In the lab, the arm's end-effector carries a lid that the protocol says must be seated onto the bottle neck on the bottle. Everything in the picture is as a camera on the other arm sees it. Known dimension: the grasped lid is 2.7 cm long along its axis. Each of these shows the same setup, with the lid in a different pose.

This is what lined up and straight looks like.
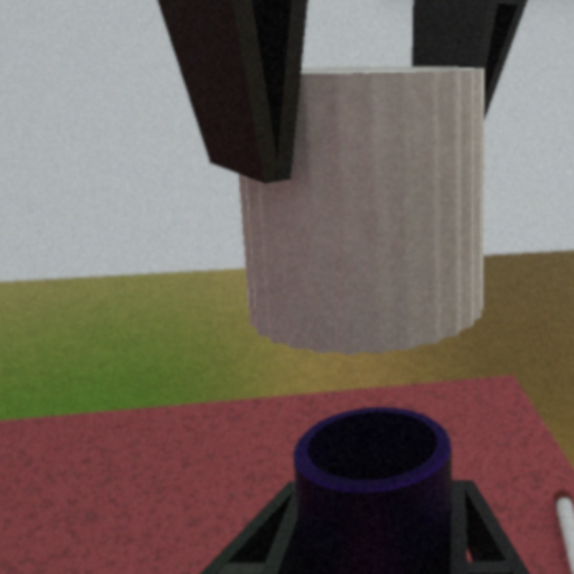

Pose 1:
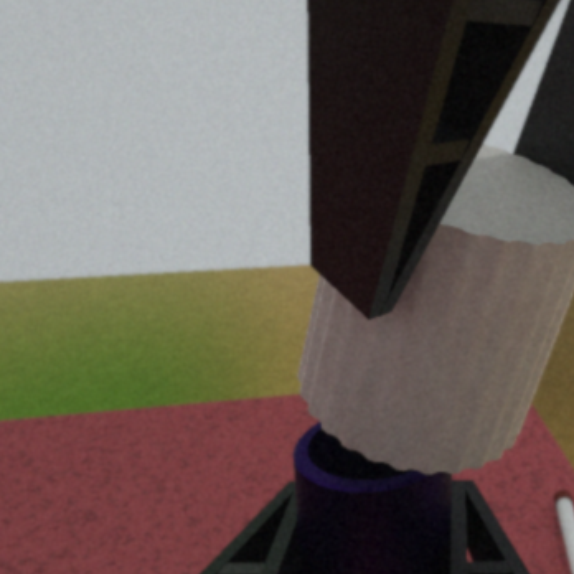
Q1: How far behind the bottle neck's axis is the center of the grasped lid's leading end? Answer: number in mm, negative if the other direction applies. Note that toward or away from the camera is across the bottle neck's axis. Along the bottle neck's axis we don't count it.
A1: -2.2
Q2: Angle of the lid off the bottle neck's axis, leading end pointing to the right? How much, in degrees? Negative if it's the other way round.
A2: -14
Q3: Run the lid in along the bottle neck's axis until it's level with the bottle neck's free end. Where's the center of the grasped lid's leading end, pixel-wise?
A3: (413, 450)
